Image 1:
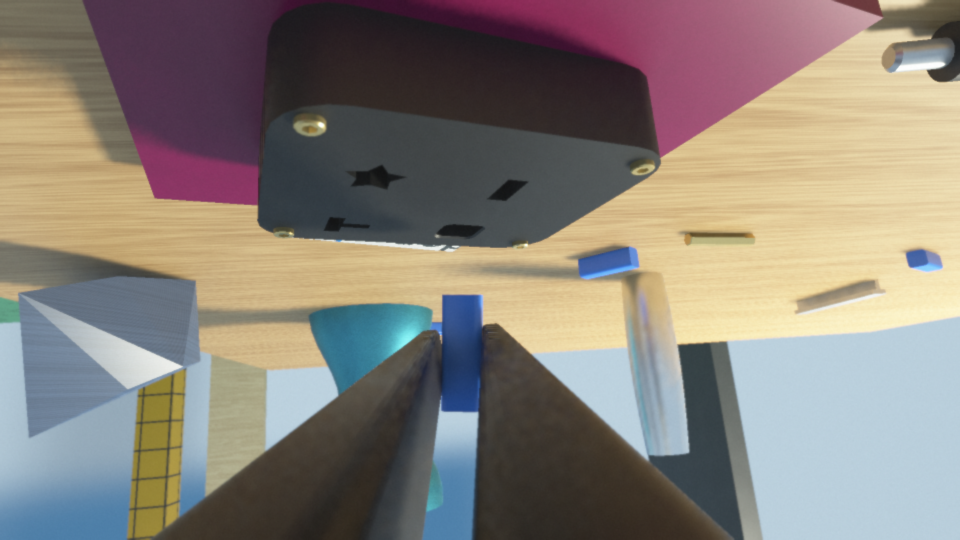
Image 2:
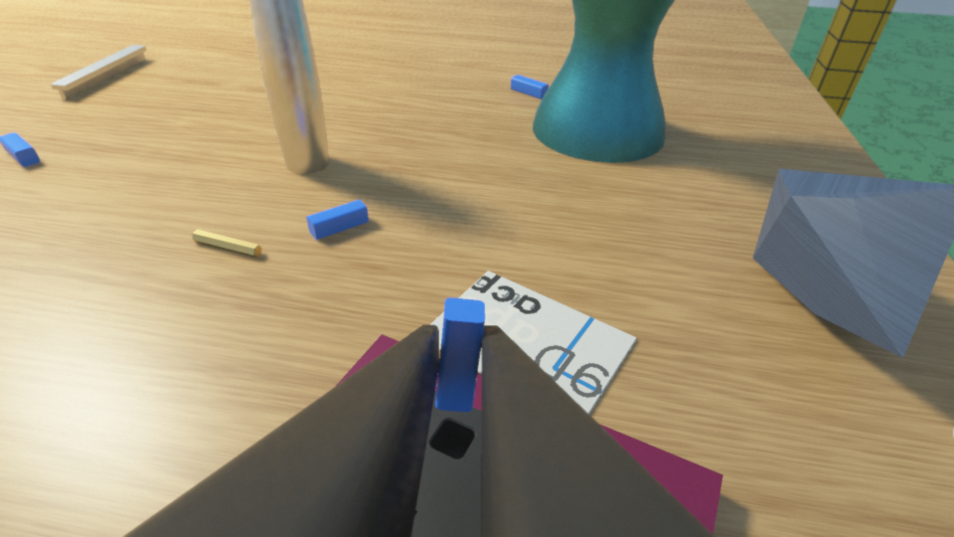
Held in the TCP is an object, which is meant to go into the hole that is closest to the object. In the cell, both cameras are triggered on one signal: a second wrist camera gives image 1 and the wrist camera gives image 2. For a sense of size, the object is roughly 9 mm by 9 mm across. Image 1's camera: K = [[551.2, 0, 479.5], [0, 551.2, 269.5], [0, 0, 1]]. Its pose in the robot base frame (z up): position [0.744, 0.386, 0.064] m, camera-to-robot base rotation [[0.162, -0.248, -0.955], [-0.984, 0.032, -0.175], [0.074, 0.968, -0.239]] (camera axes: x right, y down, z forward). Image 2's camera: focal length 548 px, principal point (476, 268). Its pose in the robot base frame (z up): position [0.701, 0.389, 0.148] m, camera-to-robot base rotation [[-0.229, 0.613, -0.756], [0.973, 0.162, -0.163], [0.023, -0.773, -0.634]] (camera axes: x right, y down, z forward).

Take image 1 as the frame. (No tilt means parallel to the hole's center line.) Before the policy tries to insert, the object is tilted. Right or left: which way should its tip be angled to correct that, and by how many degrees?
Left, 4 degrees
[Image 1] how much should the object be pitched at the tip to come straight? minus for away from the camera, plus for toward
-10°
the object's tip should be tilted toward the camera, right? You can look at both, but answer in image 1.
no
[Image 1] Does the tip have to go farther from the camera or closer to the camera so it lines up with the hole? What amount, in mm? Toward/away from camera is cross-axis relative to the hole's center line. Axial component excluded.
Closer, 1 mm
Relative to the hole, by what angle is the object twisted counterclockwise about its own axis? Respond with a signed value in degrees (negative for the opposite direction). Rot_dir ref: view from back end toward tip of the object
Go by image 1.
26
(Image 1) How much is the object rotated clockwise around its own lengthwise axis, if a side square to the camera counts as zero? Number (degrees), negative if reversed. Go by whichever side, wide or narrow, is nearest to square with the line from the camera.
-5
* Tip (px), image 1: (462, 295)
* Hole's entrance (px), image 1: (459, 232)
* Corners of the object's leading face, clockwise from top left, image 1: (441, 294), (481, 294), (483, 295), (445, 295)
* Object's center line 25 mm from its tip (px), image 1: (462, 404)
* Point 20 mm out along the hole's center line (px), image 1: (465, 315)
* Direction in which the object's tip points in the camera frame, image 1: [0.00, -1.00, 0.06]
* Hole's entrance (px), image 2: (453, 437)
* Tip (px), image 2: (454, 397)
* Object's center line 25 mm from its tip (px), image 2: (464, 313)
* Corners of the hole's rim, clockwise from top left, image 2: (446, 417), (477, 431), (460, 460), (427, 444)
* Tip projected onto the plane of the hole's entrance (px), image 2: (454, 433)
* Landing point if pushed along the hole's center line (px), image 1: (458, 233)
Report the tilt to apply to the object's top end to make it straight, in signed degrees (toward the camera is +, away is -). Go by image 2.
+10°
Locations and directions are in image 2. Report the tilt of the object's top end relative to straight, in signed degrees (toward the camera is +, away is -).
-10°
